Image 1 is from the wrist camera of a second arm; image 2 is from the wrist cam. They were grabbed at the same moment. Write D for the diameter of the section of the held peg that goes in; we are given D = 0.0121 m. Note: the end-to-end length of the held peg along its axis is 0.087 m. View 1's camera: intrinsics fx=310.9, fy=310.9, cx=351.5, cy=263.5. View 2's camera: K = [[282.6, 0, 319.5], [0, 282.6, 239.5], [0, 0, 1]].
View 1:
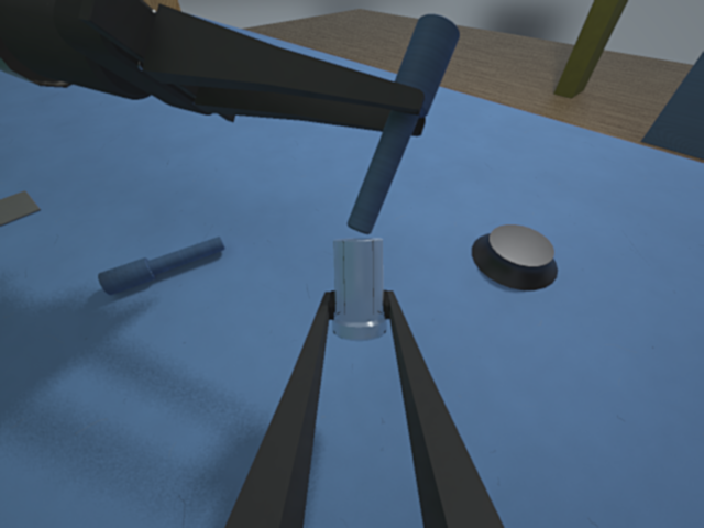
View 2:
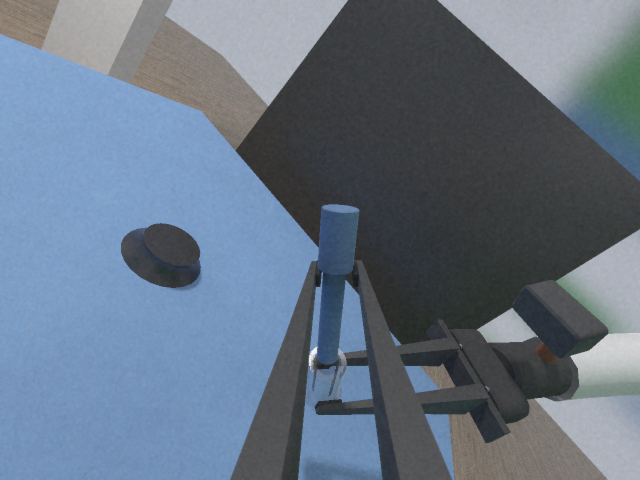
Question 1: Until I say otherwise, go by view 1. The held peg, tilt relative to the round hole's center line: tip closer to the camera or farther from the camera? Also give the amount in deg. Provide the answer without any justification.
Farther, 5°
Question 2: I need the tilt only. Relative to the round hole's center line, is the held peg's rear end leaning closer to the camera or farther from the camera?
Closer
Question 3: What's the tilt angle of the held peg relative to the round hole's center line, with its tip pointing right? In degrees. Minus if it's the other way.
-23
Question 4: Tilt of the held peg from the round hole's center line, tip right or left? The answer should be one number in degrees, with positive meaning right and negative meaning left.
-23
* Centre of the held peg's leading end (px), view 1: (358, 230)
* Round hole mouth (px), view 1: (358, 239)
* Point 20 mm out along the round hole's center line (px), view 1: (357, 194)
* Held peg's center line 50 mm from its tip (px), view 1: (401, 121)
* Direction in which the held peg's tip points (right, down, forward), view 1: [-0.37, 0.91, 0.20]
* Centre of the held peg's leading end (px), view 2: (327, 358)
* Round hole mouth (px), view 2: (327, 361)
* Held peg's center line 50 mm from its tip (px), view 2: (334, 278)
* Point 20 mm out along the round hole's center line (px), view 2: (331, 343)
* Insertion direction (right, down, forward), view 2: [-0.08, 0.76, 0.65]
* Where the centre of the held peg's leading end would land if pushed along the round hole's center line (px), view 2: (326, 361)
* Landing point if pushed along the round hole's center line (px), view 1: (358, 239)
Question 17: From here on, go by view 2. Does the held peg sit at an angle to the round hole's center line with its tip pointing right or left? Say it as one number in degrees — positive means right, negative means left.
5
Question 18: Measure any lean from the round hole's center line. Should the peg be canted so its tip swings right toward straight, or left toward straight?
Left
